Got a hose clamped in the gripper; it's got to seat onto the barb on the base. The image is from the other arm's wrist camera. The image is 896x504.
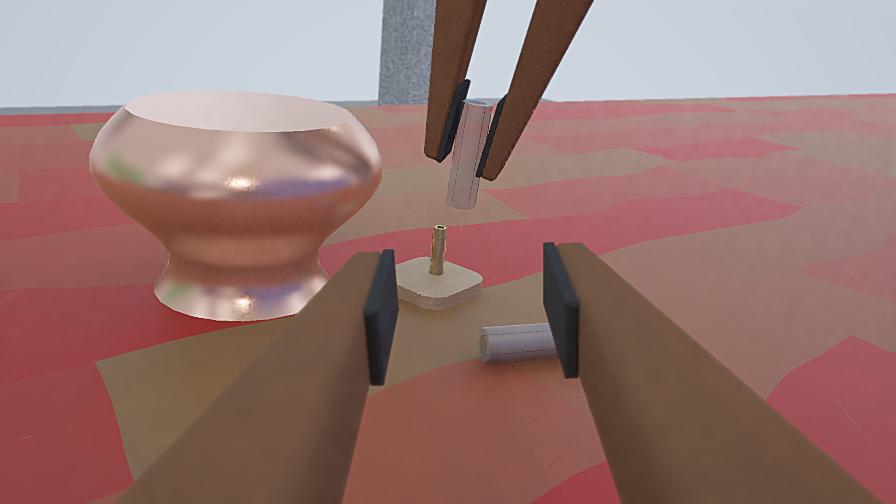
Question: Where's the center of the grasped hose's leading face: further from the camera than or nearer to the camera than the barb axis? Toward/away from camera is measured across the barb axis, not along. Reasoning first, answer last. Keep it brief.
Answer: Leading end at (460, 204), barb at (440, 227)
Gap along the axis ≈ 8.7 mm
Pushed straight on, it lands at (457, 230)
Its miss has a component of 1.7 px nearer to the camera
Scale that way ≈ 1.0 px/mm
Offset = 1.7 / 1.0 = 1.7 mm
Answer: Nearer
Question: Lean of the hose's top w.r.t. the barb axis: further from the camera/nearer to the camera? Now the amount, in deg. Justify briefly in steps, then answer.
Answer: Leading end at (460, 204)
30 mm back along its center line: (475, 110)
If it were straight, that would be at (470, 108)
The difference has a component of 0.5 px nearer to the camera
At about 0.54 px/mm, that's 0.5 / 0.54 = 0.9 mm
Its top leans asin(0.9 / 30) = 2° that way, so its leading end points further from the camera
Answer: Nearer, 2 degrees
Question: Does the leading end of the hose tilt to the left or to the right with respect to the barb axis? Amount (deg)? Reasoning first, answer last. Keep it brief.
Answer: Leading end at (460, 204)
30 mm back along its center line: (475, 110)
If it were straight, that would be at (470, 108)
The difference has a component of 6.0 px to the right
At about 3.34 px/mm, that's 6.0 / 3.34 = 1.8 mm
Its top leans asin(1.8 / 30) = 3° that way, so its leading end points to the left
Answer: Left, 3 degrees
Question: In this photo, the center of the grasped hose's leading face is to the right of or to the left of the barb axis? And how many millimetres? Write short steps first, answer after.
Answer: Leading end at (460, 204), barb at (440, 227)
Gap along the axis ≈ 8.7 mm
Pushed straight on, it lands at (457, 230)
Its miss has a component of 17.4 px to the right
Scale that way ≈ 3.12 px/mm
Offset = 17.4 / 3.12 = 5.6 mm
Answer: Right, 5.6 mm
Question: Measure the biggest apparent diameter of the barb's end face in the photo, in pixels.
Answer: 12 px
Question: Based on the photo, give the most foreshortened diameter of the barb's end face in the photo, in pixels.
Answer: 4 px
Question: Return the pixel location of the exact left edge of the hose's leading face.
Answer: (445, 202)
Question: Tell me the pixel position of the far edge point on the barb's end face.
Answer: (440, 225)
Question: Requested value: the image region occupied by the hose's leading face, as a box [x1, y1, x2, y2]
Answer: [445, 199, 474, 209]
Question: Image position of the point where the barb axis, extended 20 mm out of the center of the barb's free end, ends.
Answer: (445, 166)
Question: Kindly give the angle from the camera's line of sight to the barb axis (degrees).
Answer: 71 degrees
